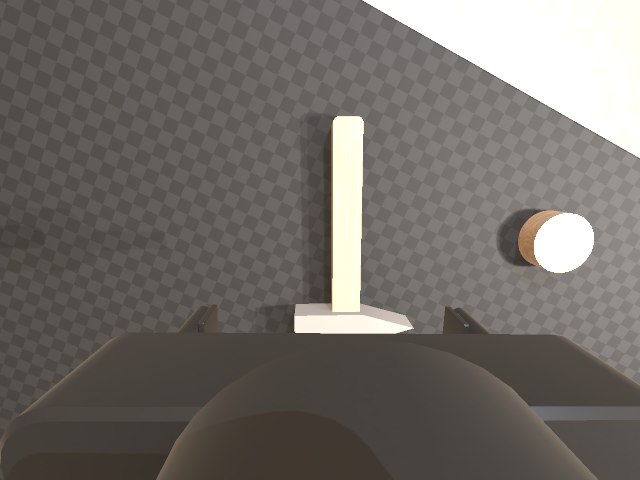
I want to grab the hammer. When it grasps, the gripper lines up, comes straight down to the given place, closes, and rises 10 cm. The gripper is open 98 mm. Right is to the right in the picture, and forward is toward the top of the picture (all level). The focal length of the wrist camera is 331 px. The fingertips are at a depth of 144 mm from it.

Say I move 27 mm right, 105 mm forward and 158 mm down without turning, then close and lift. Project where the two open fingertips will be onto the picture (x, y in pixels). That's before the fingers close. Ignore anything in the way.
(294, 119) and (410, 122)

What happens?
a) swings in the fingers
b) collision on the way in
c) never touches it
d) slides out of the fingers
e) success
a

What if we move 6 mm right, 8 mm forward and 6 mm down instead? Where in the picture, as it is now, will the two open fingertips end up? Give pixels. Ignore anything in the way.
(234, 295) and (453, 297)

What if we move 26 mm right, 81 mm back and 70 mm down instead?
(290, 384) and (431, 384)

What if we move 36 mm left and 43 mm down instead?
(174, 286) and (350, 288)

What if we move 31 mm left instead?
(145, 319) and (373, 320)

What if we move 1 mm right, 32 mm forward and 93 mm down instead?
(253, 216) and (395, 218)

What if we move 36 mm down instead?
(236, 289) and (417, 291)

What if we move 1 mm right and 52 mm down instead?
(244, 280) and (411, 282)

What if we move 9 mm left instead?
(196, 318) and (422, 320)
